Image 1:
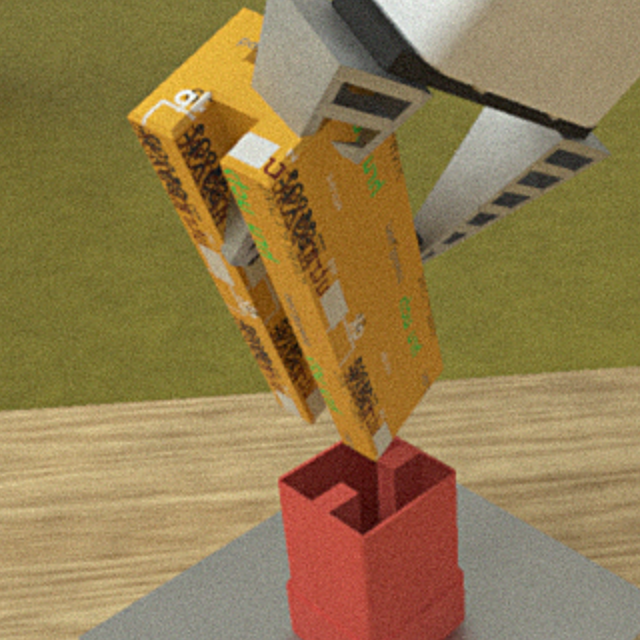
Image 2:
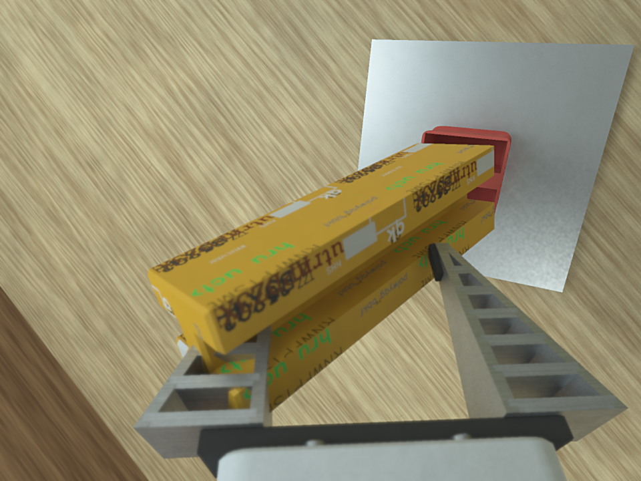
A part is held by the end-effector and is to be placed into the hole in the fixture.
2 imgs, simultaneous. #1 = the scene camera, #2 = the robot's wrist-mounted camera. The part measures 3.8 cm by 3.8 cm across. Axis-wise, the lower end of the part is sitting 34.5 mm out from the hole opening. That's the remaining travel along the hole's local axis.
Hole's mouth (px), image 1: (367, 476)
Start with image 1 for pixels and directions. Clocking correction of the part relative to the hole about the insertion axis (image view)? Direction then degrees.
CW 9 deg
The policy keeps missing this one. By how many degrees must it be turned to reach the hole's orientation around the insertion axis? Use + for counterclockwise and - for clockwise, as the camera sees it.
-9°
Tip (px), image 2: (455, 183)
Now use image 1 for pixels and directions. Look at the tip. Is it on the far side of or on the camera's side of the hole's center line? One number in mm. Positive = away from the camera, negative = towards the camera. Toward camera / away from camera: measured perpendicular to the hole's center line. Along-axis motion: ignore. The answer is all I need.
1.6
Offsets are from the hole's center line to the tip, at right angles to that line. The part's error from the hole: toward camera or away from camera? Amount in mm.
Away from camera, 1.6 mm.
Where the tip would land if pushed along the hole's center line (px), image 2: (461, 175)
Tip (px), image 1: (363, 389)
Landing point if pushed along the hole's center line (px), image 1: (370, 472)
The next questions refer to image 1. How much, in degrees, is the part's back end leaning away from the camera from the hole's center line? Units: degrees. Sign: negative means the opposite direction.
-28
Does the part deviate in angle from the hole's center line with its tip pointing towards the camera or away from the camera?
Away
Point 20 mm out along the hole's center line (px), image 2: (454, 180)
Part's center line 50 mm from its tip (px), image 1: (333, 307)
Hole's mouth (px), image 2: (457, 176)
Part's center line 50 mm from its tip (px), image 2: (388, 225)
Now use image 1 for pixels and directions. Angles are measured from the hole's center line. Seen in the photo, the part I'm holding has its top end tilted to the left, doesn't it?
Yes
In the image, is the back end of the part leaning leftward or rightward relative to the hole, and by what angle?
Leftward, 7°
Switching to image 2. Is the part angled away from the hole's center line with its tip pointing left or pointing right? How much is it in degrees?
Right, 24°
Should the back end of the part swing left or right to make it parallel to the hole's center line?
Right
